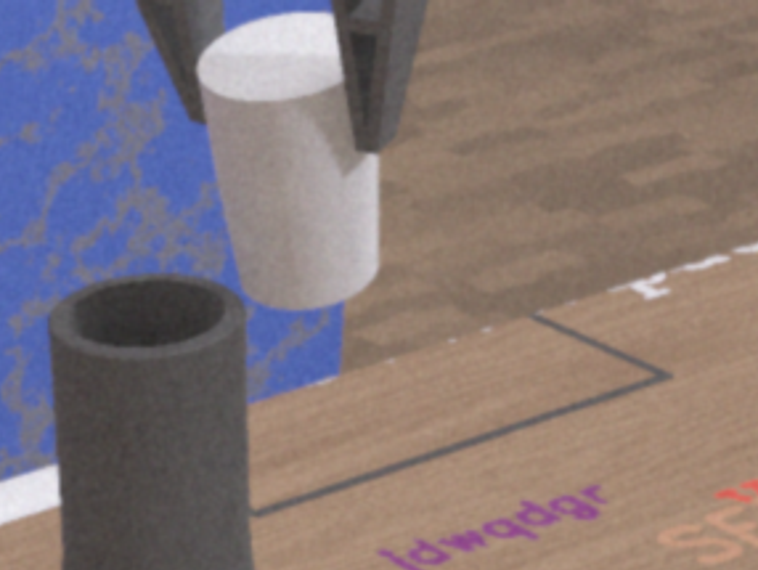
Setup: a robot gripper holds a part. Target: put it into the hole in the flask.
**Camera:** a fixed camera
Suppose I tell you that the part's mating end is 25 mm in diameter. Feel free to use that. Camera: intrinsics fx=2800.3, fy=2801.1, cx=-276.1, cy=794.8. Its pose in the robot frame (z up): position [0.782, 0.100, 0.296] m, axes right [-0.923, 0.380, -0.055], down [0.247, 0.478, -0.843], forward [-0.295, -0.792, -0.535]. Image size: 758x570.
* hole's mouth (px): (145, 313)
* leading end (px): (308, 271)
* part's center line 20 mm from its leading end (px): (296, 163)
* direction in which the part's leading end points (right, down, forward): [0.23, 0.73, 0.64]
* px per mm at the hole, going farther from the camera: 2.6
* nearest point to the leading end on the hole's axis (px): (145, 301)
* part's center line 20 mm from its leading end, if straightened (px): (307, 154)
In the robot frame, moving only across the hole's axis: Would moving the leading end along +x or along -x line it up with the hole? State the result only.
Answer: +x
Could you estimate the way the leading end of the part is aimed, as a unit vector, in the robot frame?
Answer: [-0.22, -0.07, -0.97]
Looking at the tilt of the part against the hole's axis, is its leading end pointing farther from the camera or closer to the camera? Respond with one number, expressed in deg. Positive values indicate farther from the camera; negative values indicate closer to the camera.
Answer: +8
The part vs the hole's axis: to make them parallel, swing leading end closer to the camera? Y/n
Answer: yes
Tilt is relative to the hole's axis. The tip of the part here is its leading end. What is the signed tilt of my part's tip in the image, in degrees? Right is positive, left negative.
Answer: 5°
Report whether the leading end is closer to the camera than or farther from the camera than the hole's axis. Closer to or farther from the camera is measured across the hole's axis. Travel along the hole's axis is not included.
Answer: farther
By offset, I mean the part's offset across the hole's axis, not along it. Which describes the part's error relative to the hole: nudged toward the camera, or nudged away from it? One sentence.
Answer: It's nudged away from the camera.
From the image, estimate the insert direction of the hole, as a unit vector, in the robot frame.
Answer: [-0.07, 0.00, -1.00]
